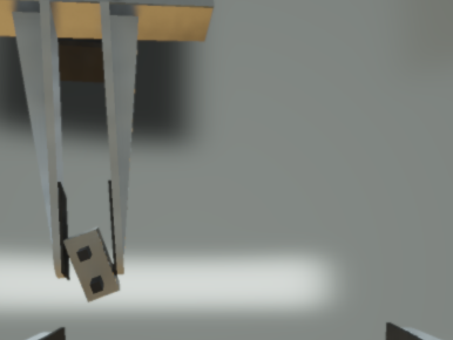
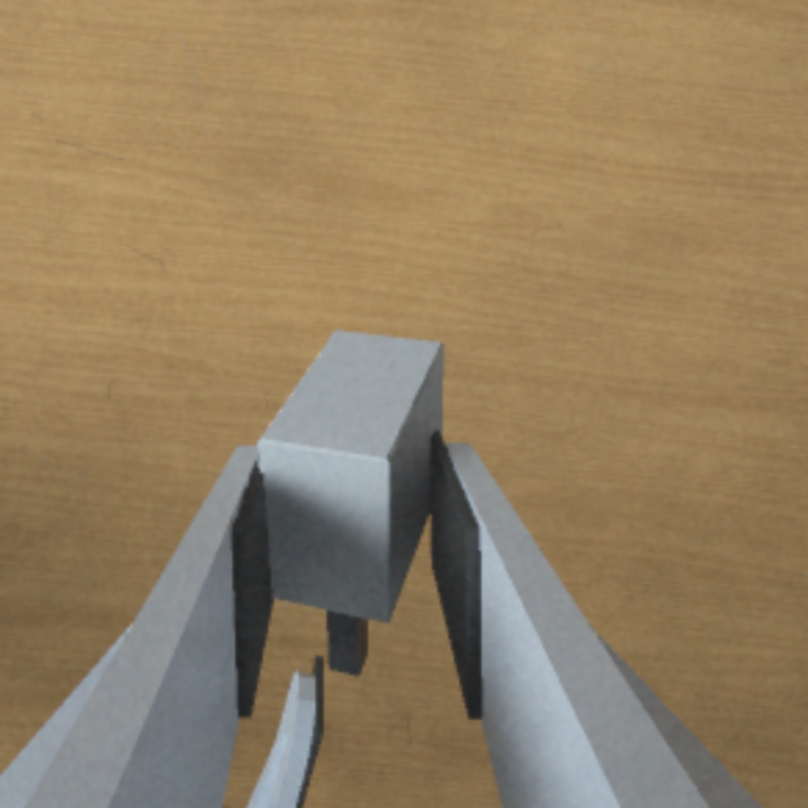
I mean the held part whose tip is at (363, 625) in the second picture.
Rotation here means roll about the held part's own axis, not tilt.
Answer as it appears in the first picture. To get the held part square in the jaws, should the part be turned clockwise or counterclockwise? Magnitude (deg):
17° clockwise

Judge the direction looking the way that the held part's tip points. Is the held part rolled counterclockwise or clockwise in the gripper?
Clockwise

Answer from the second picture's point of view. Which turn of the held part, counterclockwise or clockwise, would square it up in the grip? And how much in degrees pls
17° counterclockwise
